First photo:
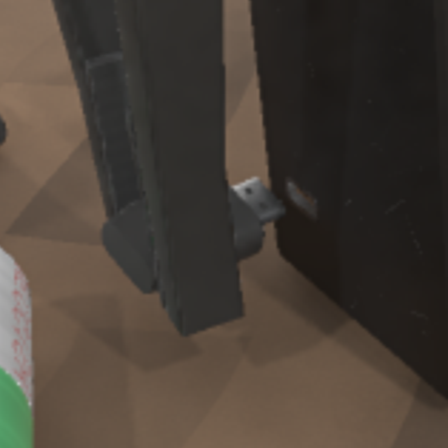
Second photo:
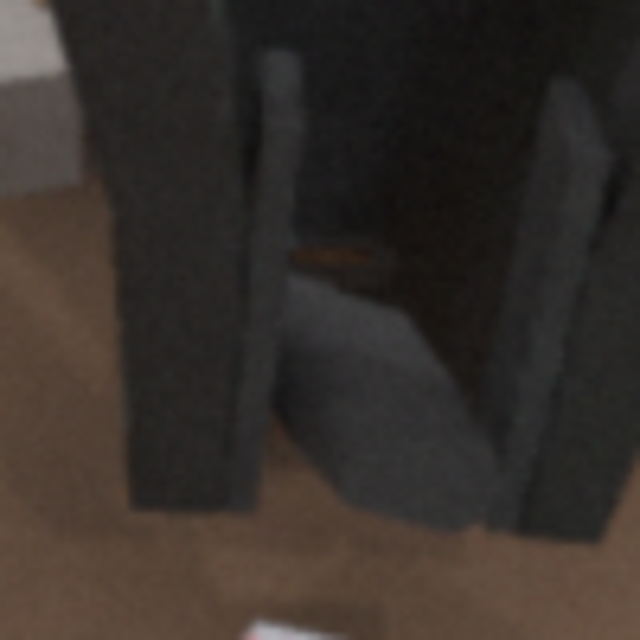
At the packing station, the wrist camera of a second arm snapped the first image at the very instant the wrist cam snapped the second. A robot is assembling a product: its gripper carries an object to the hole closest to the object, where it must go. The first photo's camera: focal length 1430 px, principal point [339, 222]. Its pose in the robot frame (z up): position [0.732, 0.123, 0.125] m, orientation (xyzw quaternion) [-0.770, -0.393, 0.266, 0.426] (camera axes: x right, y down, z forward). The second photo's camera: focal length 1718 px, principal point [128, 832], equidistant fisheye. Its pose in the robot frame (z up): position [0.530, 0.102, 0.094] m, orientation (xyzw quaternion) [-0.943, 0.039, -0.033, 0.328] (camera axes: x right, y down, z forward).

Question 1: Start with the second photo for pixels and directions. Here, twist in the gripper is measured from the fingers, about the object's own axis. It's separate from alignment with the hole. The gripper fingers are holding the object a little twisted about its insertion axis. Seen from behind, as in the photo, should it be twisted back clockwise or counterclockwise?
Counterclockwise

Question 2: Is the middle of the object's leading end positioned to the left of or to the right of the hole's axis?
left

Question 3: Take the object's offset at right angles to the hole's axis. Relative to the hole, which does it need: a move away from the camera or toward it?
away

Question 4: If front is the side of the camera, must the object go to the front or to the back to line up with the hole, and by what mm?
To the back, 1.0 mm.

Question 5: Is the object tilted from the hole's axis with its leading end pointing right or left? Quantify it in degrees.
left, 12.5°

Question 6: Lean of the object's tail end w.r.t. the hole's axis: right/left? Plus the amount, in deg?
right, 12.5°

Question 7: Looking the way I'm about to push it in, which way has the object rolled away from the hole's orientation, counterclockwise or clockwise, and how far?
Clockwise, 24.1°.

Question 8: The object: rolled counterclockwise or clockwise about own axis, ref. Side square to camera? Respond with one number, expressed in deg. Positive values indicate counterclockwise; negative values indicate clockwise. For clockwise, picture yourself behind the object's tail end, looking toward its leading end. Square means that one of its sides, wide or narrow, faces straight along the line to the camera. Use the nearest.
32.8
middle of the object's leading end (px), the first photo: [270, 196]
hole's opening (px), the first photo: [301, 198]
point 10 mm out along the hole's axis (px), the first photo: [244, 218]
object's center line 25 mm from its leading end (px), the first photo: [139, 252]
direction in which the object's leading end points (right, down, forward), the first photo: [0.74, -0.33, 0.59]
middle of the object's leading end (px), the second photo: [292, 286]
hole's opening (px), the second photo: [334, 262]
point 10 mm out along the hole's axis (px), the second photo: [352, 331]
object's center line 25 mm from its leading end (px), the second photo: [409, 466]
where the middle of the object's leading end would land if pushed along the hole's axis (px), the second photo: [287, 262]
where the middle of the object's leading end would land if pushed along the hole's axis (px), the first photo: [289, 190]

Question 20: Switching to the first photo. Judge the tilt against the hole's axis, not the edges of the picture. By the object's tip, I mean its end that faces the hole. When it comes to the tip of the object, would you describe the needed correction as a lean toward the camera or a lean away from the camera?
Toward

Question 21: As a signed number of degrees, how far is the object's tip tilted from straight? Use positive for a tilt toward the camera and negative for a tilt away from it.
-12.0°
